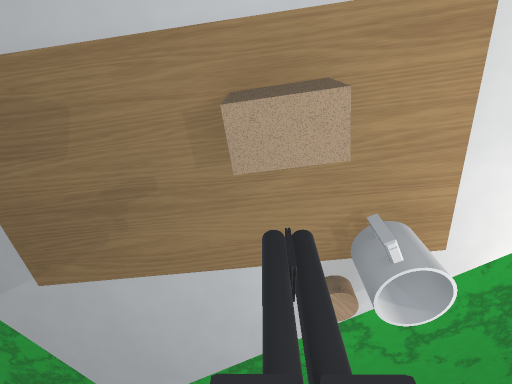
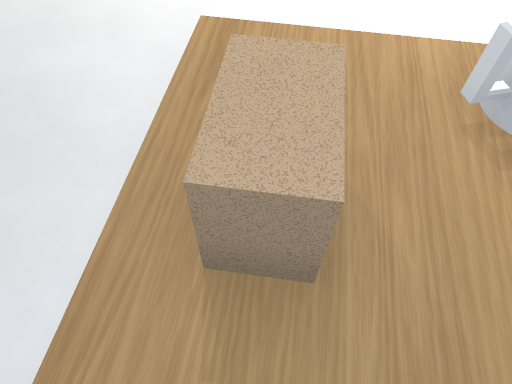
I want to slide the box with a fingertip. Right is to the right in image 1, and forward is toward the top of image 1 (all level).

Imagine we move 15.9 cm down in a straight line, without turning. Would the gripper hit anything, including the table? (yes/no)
yes
